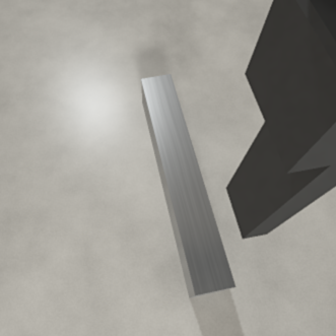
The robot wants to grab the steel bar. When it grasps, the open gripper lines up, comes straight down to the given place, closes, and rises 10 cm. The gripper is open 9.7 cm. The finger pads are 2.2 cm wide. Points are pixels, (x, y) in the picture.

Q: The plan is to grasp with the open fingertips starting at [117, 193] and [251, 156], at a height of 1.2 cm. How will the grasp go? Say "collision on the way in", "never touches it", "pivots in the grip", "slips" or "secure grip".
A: secure grip
